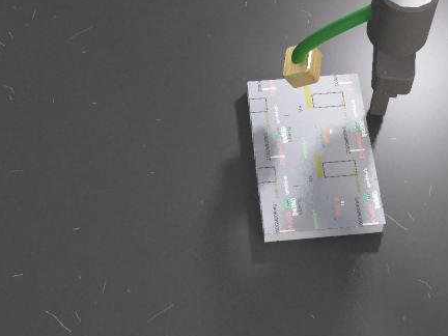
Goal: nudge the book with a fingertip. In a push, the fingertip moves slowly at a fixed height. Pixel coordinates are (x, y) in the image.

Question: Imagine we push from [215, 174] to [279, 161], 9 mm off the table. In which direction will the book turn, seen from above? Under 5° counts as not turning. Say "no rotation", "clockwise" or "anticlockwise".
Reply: no rotation

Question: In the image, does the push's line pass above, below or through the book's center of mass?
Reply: Through it

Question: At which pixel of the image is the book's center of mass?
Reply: [312, 154]
